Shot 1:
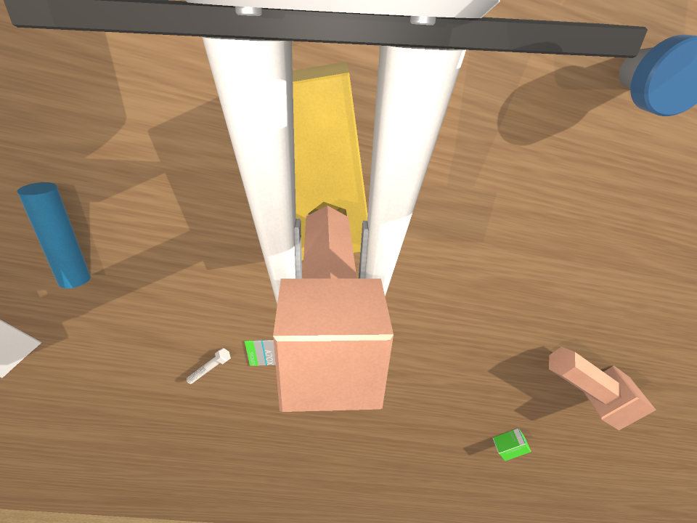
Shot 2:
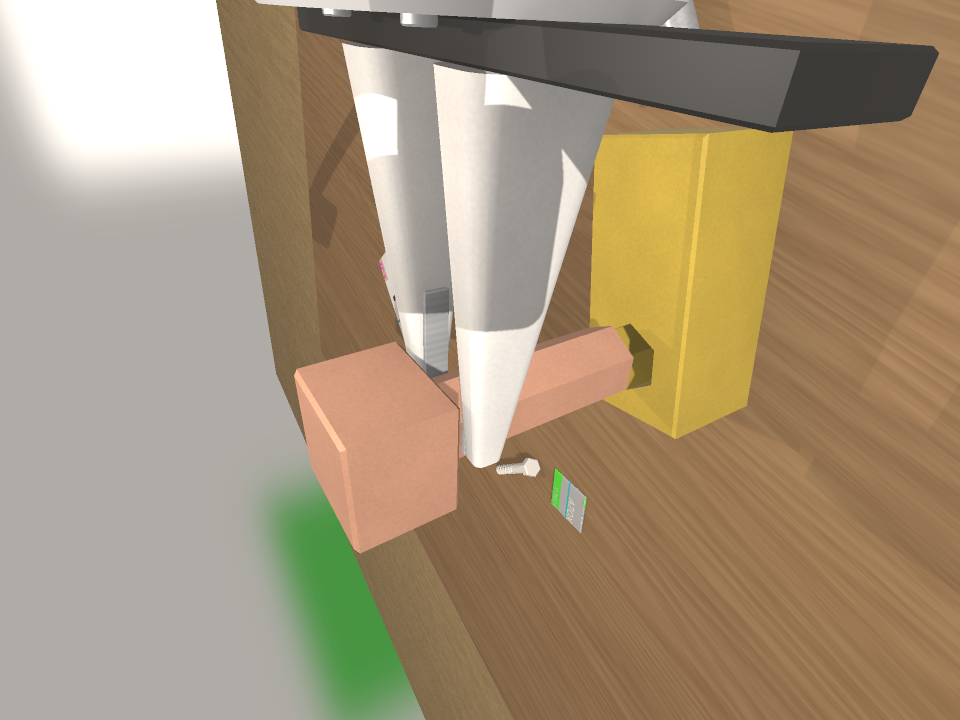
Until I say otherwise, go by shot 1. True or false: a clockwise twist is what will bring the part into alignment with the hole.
False
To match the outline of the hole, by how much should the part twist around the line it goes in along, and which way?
Anticlockwise, 11°.
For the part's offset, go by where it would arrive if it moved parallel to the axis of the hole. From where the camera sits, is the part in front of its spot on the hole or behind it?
in front
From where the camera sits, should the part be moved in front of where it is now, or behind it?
behind
